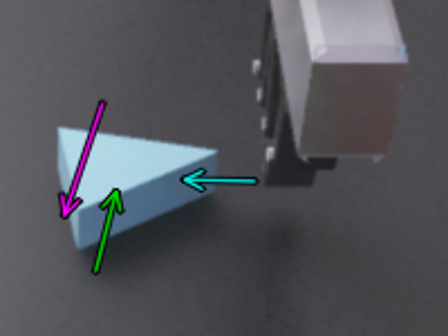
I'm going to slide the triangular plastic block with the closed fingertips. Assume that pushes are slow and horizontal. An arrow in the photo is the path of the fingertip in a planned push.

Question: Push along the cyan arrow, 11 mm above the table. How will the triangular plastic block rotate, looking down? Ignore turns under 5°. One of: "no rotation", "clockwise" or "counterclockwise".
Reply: counterclockwise
